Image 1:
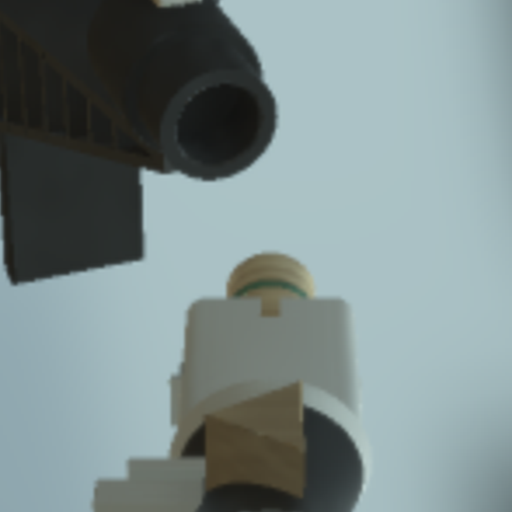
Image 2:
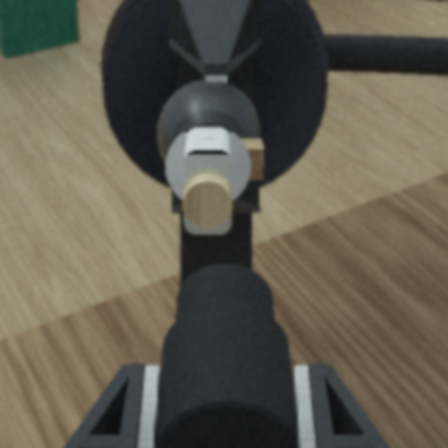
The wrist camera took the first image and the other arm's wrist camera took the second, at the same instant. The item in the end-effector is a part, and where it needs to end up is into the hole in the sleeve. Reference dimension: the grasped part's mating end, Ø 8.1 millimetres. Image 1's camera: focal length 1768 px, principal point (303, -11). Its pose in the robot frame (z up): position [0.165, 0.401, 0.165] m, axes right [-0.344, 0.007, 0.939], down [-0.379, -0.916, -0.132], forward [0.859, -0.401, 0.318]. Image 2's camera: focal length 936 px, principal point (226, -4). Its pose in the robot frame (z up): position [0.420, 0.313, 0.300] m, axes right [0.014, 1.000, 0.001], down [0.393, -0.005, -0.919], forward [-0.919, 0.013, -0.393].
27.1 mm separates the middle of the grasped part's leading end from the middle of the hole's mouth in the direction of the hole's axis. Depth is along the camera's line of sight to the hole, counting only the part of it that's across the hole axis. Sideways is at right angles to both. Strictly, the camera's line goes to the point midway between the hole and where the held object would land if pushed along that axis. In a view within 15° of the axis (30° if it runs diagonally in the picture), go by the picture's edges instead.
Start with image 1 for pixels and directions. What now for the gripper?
Swing the part's tail end 18° to the right and 10° away from the viewer, pivoting on its leading end. Shift the part 5 mm to the right. Then guide it straight in.
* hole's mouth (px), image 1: (219, 125)
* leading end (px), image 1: (270, 288)
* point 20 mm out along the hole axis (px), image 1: (287, 218)
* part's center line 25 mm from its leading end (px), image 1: (270, 466)
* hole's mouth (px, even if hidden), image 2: (224, 302)
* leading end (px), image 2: (207, 204)
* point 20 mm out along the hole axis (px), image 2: (223, 209)
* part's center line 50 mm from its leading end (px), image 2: (208, 136)
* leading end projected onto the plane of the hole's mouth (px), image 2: (206, 327)
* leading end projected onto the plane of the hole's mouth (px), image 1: (180, 153)
